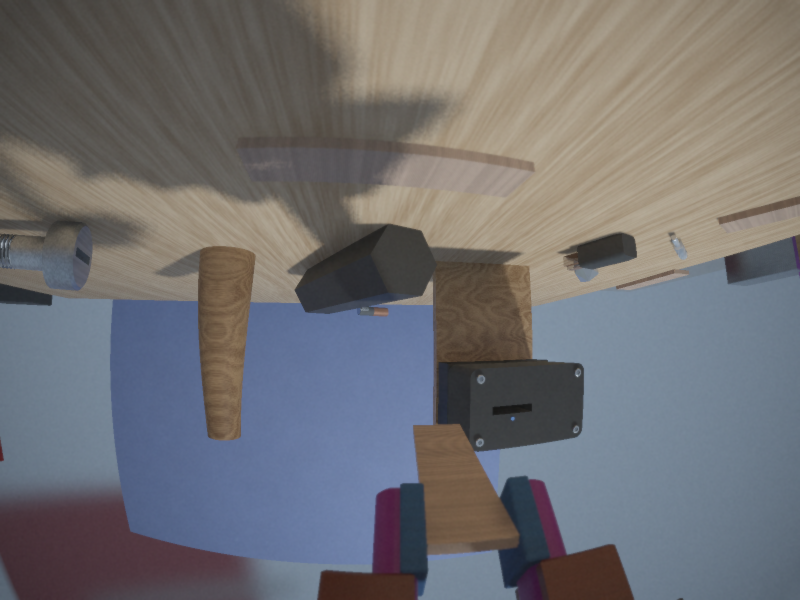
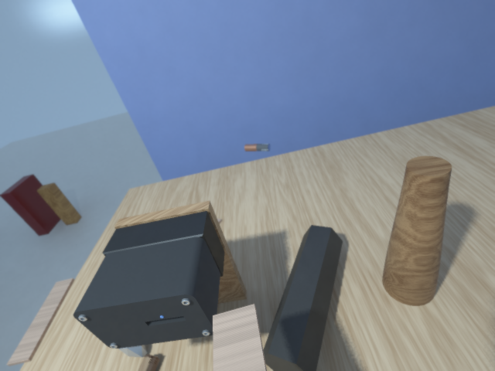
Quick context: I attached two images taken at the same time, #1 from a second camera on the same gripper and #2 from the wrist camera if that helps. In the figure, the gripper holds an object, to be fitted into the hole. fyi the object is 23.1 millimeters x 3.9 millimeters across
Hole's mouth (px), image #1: x=512, y=409
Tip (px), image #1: x=436, y=428
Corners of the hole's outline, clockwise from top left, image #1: x=492, y=406, x=532, y=403, x=531, y=411, x=492, y=415
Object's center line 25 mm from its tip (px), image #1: x=442, y=446
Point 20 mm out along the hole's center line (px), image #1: x=530, y=415
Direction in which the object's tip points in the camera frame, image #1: [0.00, 0.03, 1.00]
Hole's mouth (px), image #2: x=165, y=321
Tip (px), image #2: x=234, y=311
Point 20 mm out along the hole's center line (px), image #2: x=156, y=359
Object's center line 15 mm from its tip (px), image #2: x=236, y=338
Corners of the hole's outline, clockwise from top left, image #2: x=144, y=322, x=183, y=316, x=186, y=320, x=148, y=326
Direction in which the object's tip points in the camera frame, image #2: [-0.12, -0.45, 0.88]
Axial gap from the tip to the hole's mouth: 4.1 mm
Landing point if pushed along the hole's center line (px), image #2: x=234, y=304
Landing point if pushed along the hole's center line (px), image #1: x=434, y=426

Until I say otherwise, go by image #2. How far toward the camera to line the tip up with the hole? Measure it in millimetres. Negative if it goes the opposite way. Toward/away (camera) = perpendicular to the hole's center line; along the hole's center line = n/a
-23.2

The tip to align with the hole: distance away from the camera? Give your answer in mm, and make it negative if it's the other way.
23.2

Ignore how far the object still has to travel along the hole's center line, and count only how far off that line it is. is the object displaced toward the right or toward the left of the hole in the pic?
toward the right

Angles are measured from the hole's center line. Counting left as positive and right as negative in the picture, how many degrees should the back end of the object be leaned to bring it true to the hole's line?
5°

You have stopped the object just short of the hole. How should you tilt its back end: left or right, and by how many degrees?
Left, 5°

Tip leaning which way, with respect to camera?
Away from the camera.

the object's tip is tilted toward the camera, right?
no
